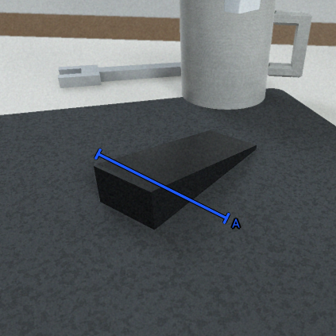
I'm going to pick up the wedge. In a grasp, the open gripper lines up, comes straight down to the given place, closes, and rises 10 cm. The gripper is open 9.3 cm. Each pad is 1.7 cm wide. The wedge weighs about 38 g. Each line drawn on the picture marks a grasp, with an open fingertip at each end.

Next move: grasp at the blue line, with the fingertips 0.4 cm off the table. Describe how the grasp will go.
It's held firmly, and lifts cleanly.
